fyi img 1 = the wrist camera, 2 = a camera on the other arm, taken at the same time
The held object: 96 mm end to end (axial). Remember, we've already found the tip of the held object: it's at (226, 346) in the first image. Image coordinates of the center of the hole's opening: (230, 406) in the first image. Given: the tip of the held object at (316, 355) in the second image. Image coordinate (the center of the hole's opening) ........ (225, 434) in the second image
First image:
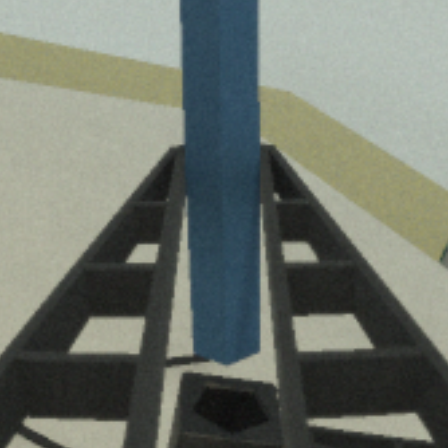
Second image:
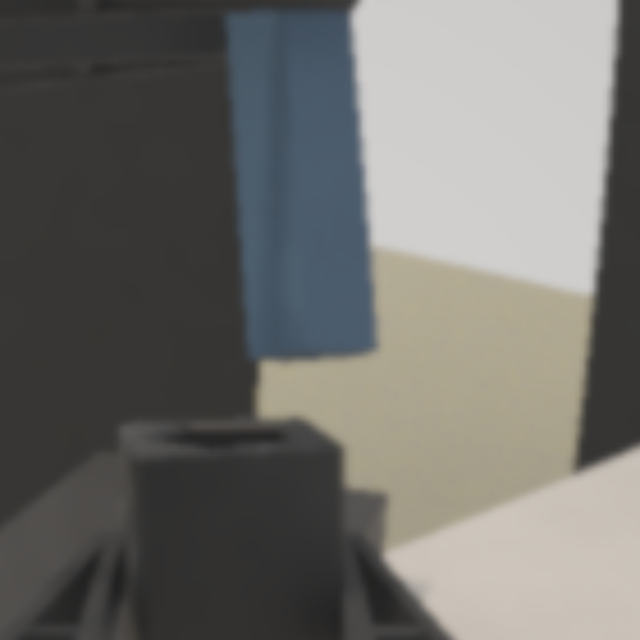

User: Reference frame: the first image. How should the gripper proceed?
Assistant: Swing the held object's back end 11.3° right and 2.6° away from the camera, pivoting on its leading end. Shift the held object 4 mm right and 10 mm toward the camera. Then push it straight in.
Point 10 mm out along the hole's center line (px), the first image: (239, 368)
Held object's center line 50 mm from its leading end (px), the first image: (221, 125)
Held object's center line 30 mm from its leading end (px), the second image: (297, 93)
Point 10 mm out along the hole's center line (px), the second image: (223, 342)
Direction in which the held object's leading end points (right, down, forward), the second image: [0.06, 1.00, -0.02]
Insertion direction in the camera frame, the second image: [0.02, 0.98, 0.18]
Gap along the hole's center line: 8 mm
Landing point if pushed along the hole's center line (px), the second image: (316, 427)
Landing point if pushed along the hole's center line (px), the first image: (220, 376)

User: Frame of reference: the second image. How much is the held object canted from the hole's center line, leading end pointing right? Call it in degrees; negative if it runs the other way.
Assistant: 2.9

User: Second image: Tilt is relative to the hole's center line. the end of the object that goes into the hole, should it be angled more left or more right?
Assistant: left
